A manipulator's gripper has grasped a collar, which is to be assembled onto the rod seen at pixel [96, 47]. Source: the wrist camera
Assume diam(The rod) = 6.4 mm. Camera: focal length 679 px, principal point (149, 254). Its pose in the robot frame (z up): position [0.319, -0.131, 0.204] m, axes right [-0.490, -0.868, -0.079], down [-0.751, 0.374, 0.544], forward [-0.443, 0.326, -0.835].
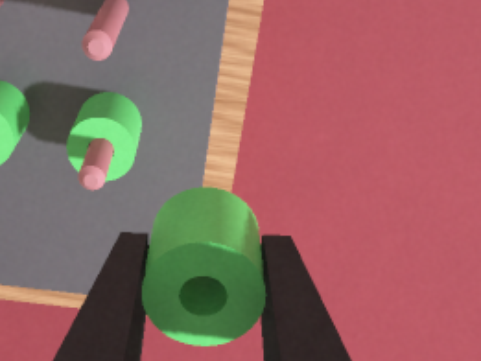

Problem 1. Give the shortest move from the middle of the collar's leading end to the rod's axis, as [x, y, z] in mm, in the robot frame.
[27.1, 12.2, 0.0]
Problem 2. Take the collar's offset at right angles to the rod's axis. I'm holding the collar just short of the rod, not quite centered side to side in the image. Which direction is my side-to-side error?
Rightward.
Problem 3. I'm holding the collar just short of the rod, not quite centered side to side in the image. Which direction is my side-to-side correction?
Leftward.
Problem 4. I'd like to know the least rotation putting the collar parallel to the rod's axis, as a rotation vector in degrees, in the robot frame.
[-1, -3, 0]
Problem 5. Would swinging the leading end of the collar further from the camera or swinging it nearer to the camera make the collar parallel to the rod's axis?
nearer
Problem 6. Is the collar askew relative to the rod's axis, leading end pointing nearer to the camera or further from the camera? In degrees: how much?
3.0° further
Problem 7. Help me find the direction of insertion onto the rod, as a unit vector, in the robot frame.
[0.00, 0.00, -1.00]
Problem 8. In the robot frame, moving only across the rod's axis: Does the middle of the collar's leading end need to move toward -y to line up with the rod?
no
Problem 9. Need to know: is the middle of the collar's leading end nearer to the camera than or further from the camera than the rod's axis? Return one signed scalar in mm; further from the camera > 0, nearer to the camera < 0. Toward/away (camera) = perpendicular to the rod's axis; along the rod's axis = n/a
12.4
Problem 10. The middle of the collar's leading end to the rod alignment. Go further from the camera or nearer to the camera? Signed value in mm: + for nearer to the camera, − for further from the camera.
12.4
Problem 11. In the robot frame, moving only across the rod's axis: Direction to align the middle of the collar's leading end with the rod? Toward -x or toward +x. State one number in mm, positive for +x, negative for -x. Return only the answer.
27.1
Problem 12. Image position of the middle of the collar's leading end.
(205, 234)
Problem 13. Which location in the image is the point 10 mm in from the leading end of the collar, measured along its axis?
(204, 265)
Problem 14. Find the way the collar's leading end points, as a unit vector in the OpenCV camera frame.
[0.09, -0.50, 0.86]
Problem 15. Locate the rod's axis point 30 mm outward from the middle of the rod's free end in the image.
(70, 98)
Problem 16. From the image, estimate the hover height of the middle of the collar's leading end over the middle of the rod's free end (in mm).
44.2
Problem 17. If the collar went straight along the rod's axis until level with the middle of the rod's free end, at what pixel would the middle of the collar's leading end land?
(207, 130)
